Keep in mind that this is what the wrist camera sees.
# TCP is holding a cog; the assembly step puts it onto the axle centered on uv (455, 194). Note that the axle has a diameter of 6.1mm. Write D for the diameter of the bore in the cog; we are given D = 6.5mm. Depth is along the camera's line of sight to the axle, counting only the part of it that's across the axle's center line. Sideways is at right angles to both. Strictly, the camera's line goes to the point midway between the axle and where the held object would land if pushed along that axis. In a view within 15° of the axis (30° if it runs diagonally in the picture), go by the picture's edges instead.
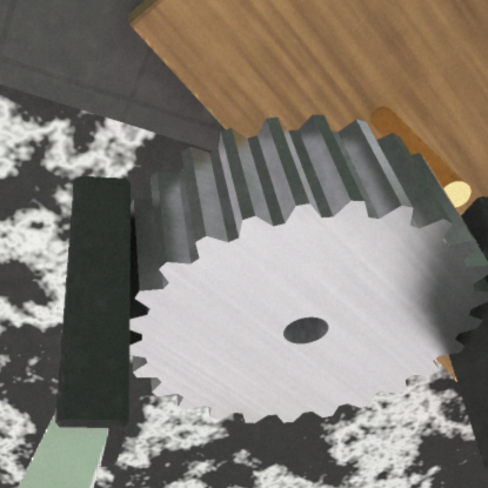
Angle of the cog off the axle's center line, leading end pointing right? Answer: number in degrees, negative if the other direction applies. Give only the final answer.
+8
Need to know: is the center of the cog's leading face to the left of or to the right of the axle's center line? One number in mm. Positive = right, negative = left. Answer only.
-30.2
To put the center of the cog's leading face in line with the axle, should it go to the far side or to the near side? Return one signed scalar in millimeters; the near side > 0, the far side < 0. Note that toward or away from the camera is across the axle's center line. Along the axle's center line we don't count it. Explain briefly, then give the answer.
Leading end at [279, 240], axle at [455, 194]
Gap along the axis ≈ 20.8 mm
Pushed straight on, it lands at [252, 176]
Its miss has a component of 122.2 px to the near side
Scale that way ≈ 4.23 px/mm
Offset = 122.2 / 4.23 = 28.9 mm
=> -28.9
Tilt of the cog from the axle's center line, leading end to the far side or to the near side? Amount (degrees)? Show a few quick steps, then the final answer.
Leading end at [279, 240]
10 mm back along its center line: [294, 291]
If it were straight, that would be at [295, 280]
The difference has a component of 10.3 px to the far side
At about 5.4 px/mm, that's 10.3 / 5.4 = 1.9 mm
Its back end leans asin(1.9 / 10) = 11° that way, so its leading end points to the near side
=> near side, 11°
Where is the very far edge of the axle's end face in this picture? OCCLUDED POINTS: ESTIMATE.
[462, 205]
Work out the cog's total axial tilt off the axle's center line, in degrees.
13°
